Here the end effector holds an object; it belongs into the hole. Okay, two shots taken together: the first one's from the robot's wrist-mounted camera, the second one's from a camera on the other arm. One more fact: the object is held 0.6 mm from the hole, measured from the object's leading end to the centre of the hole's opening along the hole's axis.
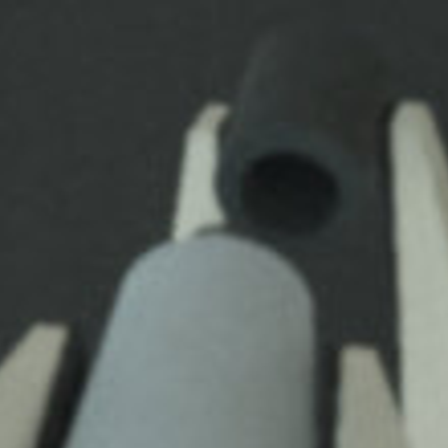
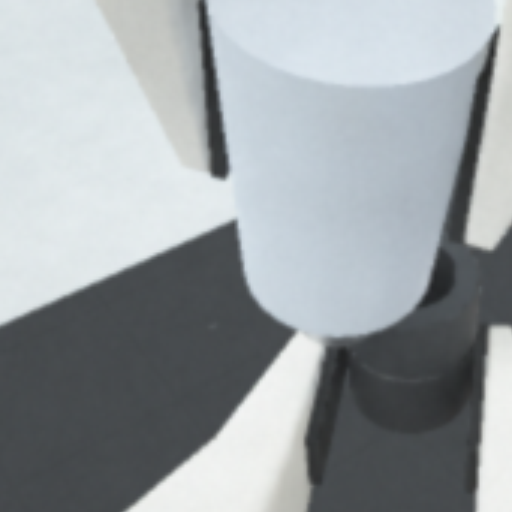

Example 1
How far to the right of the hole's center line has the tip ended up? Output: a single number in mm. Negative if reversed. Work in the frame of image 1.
-4.8

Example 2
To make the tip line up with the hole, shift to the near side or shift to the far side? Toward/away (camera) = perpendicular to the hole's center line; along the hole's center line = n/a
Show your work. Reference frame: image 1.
Image 1: tip at (226, 255), hole at (289, 194)
Image 2: tip at (335, 314), hole at (411, 272)
Let g be the gap along the axis, d the offset away from image 1's camera, and s the offset to the right in image 1
s ≈ -4.8 mm
In image 1 it looks 8.4 mm out along the axis: 0.61 g + 0.79 d + 0.02 s = 8.4
In image 2 it looks -4.9 mm out along the axis: 0.65 g - 0.68 d - 0.34 s = -4.9
Solving: g = 0.7 mm, d = 10.2 mm
Answer: near side

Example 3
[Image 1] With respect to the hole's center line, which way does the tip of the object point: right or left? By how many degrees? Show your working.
Tip at (226, 255)
20 mm back along its center line: (205, 380)
If it were straight, that would be at (187, 379)
The difference has a component of 18.1 px right
At about 10.05 px/mm, that's 18.1 / 10.05 = 1.8 mm
Its rear end leans asin(1.8 / 20) = 5° that way, so its tip points left
Answer: left, 5°
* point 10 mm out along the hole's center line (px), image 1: (274, 252)
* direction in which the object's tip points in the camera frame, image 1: [0.01, -0.60, 0.80]
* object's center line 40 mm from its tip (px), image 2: (352, 41)
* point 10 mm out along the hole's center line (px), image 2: (411, 216)
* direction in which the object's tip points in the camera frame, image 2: [-0.17, 0.66, 0.73]
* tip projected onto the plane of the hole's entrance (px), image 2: (336, 317)
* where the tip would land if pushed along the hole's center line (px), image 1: (227, 251)
